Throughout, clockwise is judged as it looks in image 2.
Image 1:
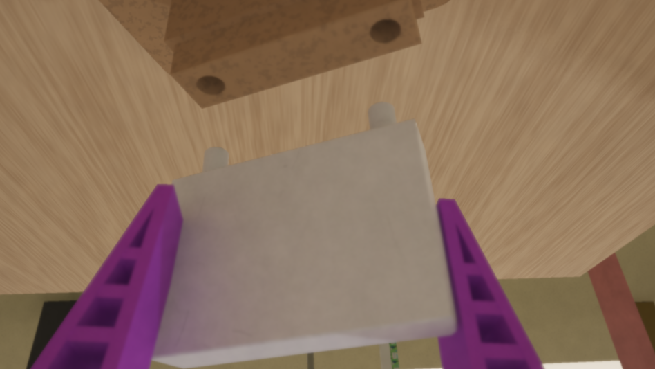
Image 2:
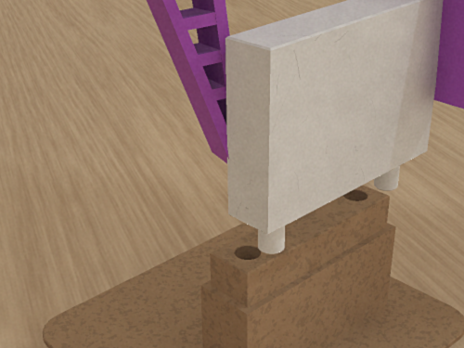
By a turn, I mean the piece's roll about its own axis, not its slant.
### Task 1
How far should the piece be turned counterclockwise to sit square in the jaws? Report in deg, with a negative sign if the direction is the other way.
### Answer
-23
